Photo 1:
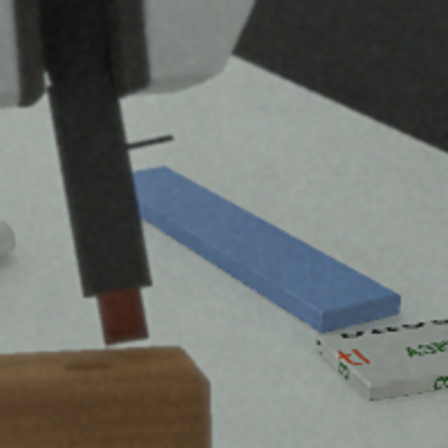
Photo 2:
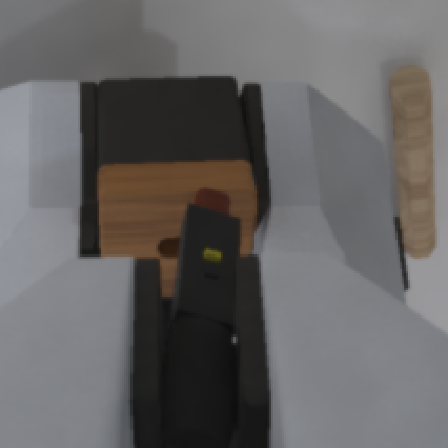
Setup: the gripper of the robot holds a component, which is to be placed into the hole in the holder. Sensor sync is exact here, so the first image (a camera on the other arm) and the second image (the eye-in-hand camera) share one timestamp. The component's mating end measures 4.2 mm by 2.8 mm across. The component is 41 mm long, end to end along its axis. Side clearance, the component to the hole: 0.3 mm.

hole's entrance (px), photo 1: (90, 366)
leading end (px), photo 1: (127, 342)
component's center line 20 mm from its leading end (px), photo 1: (90, 136)
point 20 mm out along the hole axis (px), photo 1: (81, 137)
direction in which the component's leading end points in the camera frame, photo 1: [0.17, 0.98, -0.05]
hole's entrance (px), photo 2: (177, 248)
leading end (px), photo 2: (212, 199)
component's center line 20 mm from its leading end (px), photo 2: (205, 297)
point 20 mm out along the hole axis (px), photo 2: (189, 376)
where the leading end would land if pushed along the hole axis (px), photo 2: (212, 196)
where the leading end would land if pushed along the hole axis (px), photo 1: (127, 348)
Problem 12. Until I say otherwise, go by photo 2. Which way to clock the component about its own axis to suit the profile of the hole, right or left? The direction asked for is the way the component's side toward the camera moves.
left
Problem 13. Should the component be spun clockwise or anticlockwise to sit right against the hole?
anticlockwise
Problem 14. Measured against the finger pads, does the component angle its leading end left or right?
right
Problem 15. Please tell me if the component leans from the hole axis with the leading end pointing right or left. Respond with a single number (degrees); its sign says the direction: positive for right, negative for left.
6
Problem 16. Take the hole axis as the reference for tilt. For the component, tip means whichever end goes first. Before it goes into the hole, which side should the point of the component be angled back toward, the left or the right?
It should be angled back toward the left.
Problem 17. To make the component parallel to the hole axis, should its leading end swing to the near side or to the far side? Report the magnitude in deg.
12° to the near side
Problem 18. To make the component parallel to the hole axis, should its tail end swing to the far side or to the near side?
far side
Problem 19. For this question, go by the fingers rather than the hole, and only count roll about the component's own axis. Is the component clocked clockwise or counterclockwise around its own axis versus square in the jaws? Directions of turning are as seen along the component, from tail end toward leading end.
clockwise
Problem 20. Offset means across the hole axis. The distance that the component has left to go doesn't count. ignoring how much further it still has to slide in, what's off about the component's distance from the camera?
it's too close
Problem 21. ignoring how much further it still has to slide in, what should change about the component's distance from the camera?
make it farther
